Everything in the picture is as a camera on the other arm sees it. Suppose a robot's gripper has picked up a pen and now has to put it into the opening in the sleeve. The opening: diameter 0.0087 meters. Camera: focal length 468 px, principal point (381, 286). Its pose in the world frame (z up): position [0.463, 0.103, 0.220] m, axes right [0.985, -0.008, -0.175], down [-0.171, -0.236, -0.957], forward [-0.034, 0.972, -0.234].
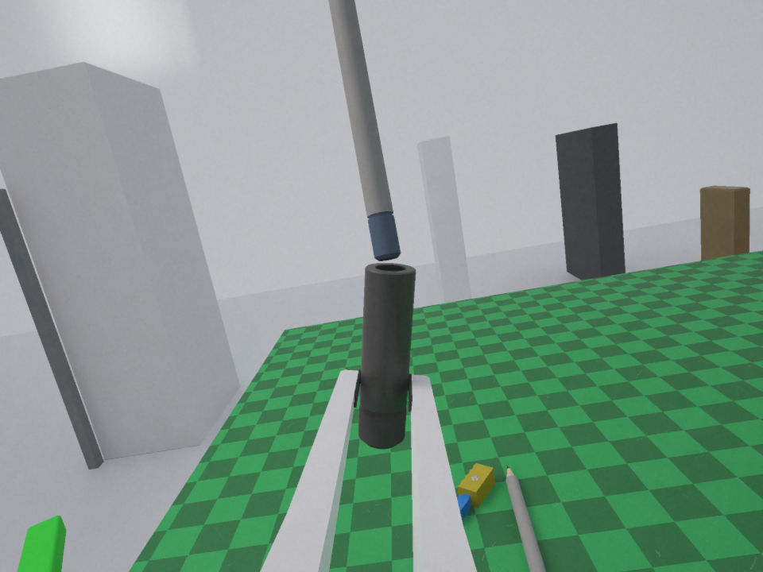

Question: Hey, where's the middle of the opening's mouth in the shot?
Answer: (390, 267)
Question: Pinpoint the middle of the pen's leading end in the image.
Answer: (388, 259)
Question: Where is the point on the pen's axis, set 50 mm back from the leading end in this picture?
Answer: (358, 96)
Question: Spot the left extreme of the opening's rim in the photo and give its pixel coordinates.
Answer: (375, 266)
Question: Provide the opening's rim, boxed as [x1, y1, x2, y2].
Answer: [375, 264, 405, 270]
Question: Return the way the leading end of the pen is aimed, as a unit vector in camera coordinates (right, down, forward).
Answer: [0.18, 0.98, -0.07]
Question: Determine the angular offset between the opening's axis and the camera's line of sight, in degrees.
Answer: 78 deg
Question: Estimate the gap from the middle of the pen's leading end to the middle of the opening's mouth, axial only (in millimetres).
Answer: 2.3 mm
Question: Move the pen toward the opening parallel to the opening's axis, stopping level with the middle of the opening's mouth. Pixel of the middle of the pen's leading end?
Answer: (387, 266)
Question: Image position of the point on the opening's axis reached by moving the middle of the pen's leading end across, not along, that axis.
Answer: (391, 259)
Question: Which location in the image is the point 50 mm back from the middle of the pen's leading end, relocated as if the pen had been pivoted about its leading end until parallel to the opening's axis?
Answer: (397, 75)
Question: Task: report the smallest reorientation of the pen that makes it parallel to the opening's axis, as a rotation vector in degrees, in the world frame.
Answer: [18, 13, -4]
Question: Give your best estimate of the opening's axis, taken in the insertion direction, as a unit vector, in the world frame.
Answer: [-0.22, 0.01, -0.98]
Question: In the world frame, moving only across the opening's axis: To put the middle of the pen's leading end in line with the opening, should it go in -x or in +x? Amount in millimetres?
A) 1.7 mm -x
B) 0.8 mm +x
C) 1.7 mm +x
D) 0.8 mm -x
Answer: B
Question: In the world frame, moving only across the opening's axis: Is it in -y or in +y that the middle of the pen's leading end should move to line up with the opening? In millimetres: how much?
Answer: -y, 1.0 mm
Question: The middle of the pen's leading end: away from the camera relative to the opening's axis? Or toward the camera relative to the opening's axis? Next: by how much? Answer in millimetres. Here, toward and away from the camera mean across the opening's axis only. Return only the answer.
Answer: Away, 1.0 mm
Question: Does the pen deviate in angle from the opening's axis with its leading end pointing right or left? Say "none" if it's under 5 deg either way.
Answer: Right
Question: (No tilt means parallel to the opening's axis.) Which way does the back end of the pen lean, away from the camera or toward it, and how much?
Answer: Away from the camera, 18 degrees.
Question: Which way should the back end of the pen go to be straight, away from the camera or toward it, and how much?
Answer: Toward the camera, 18 degrees.
